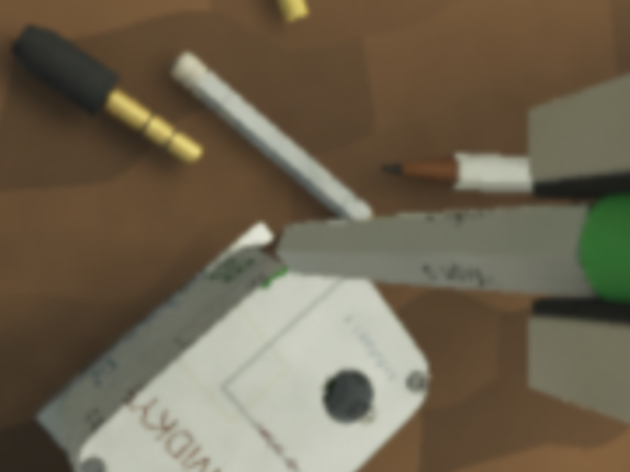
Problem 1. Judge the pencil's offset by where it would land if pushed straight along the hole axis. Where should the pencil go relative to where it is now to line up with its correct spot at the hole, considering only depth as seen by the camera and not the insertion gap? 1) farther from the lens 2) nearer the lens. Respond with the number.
1
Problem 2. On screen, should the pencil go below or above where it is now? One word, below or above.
below
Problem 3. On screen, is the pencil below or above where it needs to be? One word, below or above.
above
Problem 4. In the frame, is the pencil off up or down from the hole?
up
